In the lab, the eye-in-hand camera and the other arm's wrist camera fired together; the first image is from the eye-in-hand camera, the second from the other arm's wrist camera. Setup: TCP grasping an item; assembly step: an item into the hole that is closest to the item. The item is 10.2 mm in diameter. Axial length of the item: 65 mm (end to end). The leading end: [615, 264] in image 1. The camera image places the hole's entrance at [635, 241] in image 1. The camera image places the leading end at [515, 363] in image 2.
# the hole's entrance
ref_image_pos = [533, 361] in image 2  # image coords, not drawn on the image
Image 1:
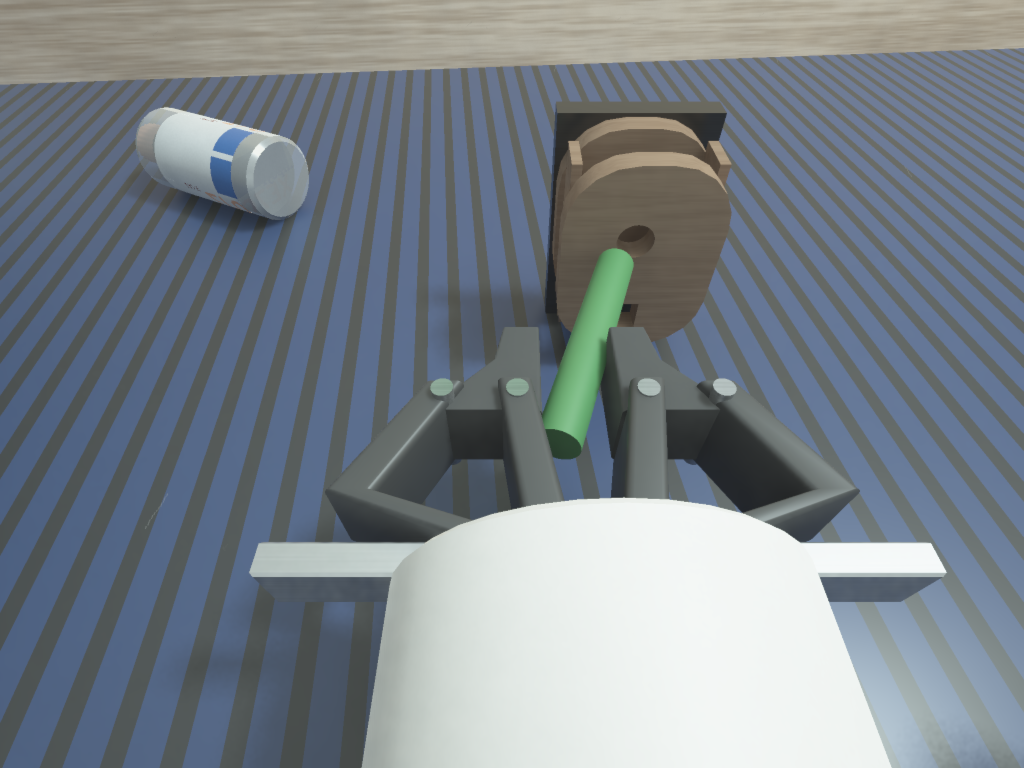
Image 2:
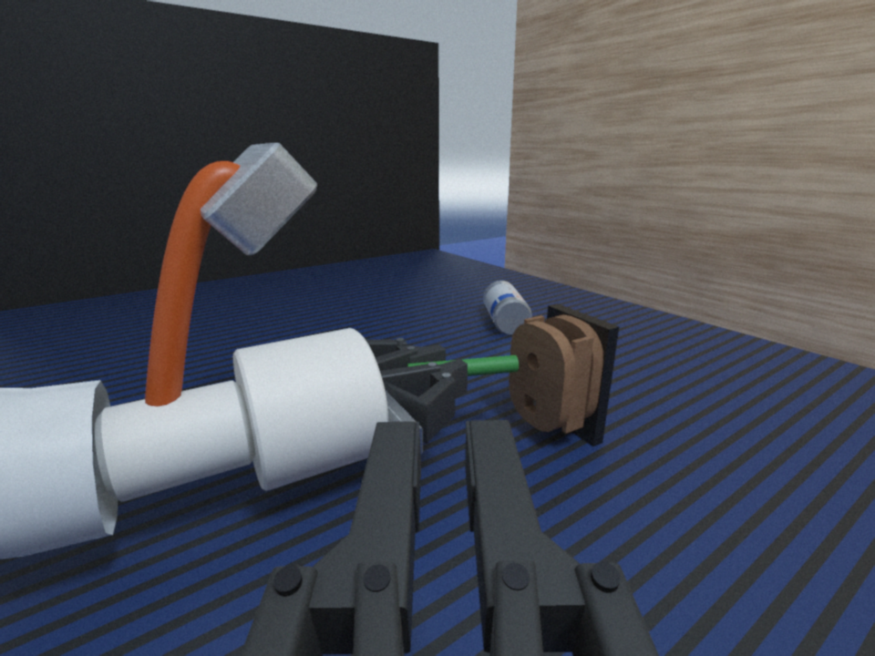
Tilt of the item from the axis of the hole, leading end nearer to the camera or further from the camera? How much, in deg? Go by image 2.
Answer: nearer, 15°
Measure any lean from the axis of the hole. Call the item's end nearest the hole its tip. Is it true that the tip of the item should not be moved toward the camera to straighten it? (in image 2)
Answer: Yes
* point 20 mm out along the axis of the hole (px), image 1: [646, 285]
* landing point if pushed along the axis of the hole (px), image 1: [612, 247]
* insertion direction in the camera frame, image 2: [0.87, -0.18, 0.45]
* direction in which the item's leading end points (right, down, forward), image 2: [0.98, -0.07, 0.19]
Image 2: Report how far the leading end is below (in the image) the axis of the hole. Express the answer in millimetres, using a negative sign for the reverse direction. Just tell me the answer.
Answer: -1.6
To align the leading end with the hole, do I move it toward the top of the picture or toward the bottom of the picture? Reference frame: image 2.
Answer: down
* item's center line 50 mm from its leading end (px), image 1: [574, 391]
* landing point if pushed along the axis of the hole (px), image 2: [525, 360]
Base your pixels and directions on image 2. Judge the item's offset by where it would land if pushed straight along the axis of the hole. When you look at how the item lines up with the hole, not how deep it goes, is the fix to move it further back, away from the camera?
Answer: No
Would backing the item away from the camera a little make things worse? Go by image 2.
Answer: Yes
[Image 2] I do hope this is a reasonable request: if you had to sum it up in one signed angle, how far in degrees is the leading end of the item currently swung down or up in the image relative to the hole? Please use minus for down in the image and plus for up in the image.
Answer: -10°
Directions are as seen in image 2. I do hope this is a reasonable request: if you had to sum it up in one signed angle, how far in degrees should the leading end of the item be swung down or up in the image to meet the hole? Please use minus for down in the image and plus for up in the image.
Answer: +10°
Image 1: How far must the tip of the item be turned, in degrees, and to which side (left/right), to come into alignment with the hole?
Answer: 16 degrees, left
